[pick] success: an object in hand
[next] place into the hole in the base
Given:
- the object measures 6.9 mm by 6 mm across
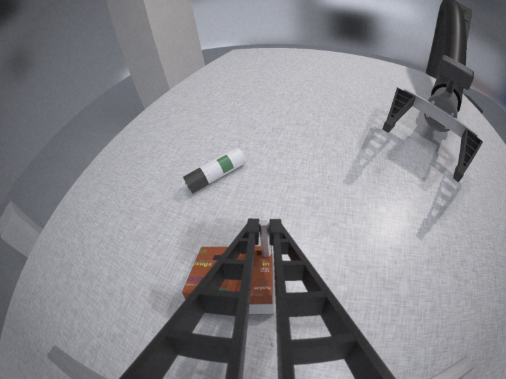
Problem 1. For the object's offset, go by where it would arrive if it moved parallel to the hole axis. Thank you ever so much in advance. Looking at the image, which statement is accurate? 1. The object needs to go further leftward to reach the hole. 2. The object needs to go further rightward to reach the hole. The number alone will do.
1
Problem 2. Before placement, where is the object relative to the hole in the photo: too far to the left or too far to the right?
It's too far to the right.
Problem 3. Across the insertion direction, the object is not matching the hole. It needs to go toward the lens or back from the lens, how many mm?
Back from the lens, 4.2 mm.
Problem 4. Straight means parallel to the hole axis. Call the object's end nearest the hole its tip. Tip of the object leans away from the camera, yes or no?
Yes
